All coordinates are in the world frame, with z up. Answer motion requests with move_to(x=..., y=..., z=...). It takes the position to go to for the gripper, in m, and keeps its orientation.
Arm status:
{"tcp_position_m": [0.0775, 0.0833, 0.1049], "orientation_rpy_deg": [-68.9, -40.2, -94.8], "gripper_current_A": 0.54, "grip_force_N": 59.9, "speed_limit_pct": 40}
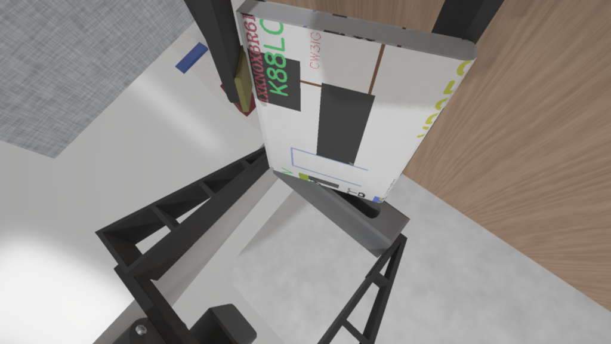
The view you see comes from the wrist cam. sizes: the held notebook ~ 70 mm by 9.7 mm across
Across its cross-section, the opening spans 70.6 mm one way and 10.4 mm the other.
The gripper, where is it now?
[0.0775, 0.0833, 0.1049]
